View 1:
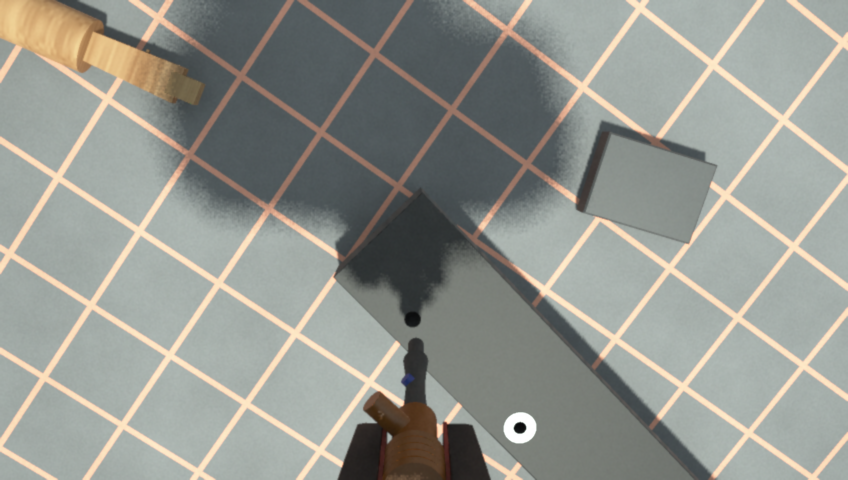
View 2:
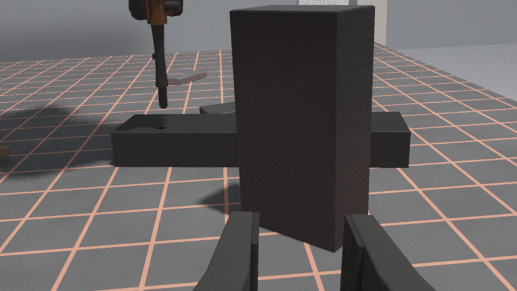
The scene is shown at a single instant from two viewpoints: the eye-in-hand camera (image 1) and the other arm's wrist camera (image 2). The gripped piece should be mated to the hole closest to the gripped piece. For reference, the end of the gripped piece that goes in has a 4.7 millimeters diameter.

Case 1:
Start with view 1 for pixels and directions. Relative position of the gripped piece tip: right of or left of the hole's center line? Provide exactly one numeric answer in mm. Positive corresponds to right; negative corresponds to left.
0.7
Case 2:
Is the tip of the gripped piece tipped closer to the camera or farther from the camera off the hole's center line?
closer
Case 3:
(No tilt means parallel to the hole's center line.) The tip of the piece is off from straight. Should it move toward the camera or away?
away
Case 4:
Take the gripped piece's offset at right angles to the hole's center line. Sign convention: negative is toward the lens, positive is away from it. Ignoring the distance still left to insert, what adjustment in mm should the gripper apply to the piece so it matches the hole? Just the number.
-3.9
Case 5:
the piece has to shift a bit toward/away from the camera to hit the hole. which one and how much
toward, 3.9 mm
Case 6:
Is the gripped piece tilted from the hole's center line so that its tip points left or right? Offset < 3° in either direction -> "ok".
ok
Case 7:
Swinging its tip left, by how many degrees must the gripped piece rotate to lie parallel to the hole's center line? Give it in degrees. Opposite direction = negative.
1
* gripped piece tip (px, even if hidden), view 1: (416, 342)
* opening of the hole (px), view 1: (412, 319)
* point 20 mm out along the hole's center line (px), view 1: (413, 338)
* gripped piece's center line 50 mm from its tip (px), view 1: (414, 431)
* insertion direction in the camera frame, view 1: [-0.04, -0.17, 0.98]
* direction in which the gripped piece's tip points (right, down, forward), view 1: [-0.02, -0.28, 0.96]
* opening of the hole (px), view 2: (161, 128)
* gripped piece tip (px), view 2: (163, 107)
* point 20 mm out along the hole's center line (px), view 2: (157, 93)
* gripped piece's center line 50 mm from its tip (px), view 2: (156, 14)
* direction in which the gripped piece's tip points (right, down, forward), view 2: [-0.01, 0.91, 0.42]
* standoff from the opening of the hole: 12.1 mm
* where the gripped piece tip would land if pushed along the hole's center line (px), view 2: (166, 129)
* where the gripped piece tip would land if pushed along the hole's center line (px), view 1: (415, 331)
